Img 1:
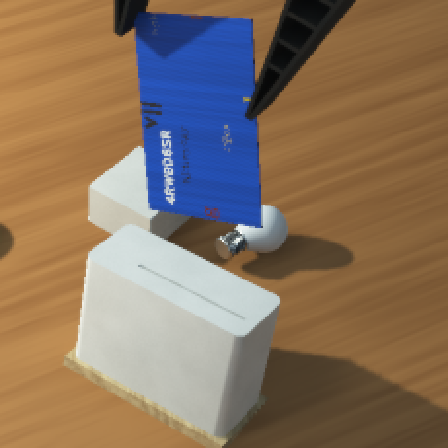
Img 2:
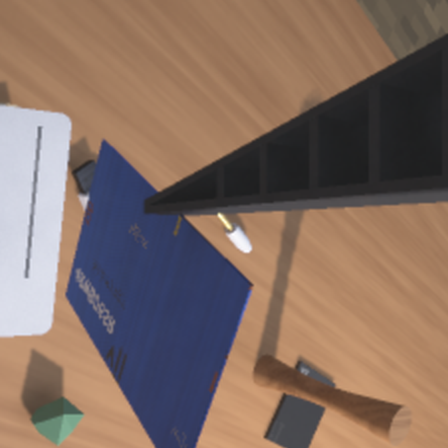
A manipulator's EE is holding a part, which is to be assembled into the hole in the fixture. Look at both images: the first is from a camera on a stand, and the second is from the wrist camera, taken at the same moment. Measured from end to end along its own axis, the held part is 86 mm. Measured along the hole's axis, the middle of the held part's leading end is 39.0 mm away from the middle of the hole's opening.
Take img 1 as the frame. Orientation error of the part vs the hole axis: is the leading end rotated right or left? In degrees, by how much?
right, 13°
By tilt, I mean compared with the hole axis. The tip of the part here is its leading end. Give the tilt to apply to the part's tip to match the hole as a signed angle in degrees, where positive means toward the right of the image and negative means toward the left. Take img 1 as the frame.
-13°
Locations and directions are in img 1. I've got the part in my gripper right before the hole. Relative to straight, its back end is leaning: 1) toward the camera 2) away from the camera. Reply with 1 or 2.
2
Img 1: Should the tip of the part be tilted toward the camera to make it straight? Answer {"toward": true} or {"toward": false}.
{"toward": false}
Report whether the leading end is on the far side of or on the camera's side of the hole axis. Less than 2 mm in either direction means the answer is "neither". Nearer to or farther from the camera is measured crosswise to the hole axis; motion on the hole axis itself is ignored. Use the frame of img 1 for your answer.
neither
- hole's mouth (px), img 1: [191, 291]
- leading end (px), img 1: [204, 218]
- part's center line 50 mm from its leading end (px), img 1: [196, 102]
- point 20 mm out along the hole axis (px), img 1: [197, 254]
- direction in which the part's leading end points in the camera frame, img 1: [0.11, 0.93, 0.35]
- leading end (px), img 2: [83, 220]
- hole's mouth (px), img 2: [33, 203]
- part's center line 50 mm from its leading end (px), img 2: [147, 305]
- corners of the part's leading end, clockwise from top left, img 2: [100, 143], [103, 143], [68, 291], [65, 291]
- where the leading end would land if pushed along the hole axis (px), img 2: [33, 203]
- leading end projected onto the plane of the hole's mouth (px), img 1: [191, 291]
